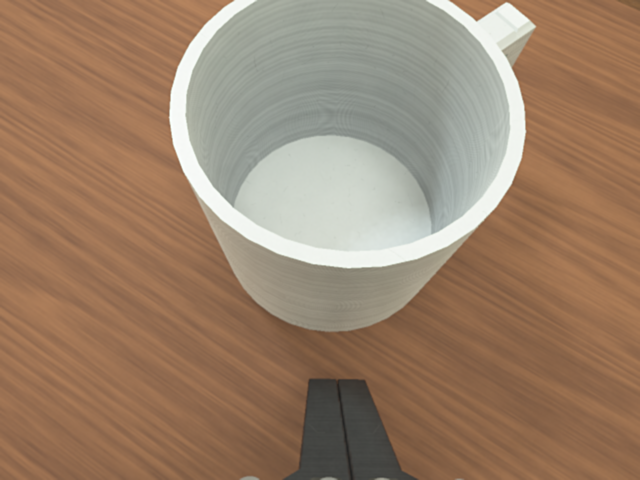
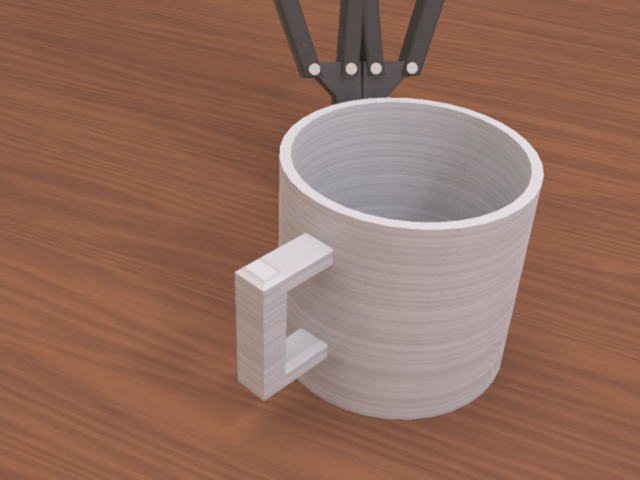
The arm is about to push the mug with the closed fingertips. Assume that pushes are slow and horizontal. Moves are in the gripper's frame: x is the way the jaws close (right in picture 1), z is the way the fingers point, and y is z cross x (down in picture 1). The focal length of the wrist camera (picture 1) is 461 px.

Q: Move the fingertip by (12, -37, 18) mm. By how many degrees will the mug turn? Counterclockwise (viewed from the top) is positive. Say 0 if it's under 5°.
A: 6

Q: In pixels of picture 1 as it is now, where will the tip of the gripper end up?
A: (371, 279)

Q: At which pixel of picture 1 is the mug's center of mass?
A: (350, 177)

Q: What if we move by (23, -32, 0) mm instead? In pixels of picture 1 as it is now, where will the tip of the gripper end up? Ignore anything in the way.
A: (411, 304)

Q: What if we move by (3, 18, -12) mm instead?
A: (345, 479)

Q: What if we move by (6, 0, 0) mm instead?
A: (354, 402)
